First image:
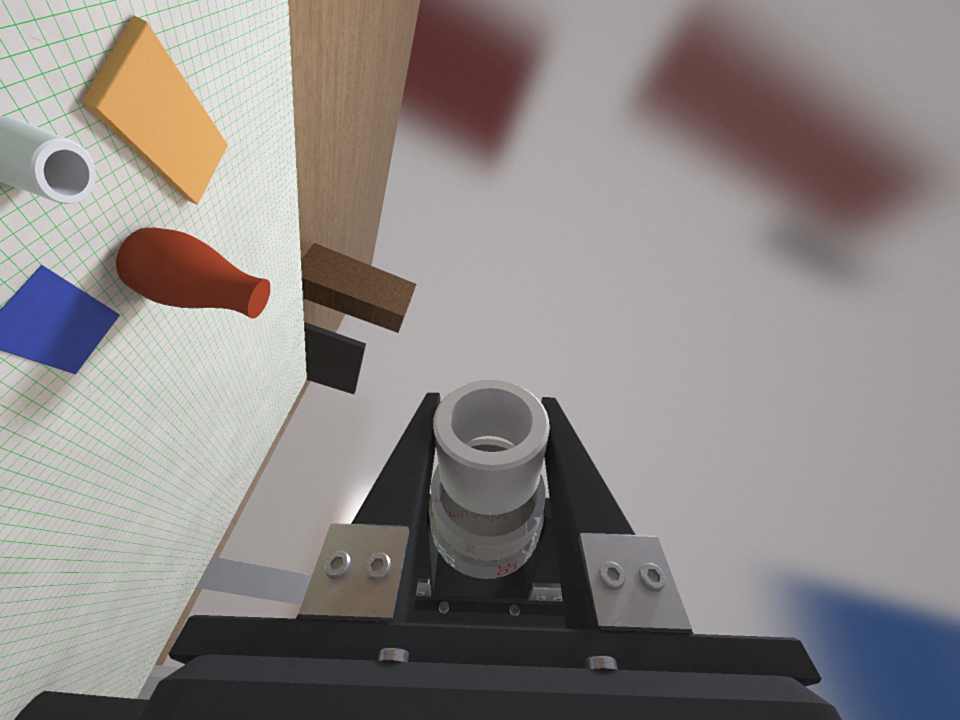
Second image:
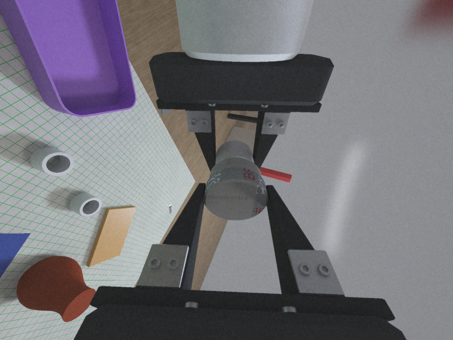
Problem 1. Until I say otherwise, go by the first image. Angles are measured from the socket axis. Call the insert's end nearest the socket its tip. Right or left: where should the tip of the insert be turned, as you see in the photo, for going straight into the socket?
left
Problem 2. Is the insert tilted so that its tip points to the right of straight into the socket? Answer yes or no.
yes
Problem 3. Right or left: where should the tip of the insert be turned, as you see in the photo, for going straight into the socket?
left
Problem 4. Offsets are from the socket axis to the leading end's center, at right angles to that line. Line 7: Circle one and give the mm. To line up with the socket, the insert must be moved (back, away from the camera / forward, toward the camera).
Forward, toward the camera, 2.2 mm
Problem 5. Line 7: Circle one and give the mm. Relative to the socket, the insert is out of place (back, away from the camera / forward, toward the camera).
Back, away from the camera, 2.2 mm
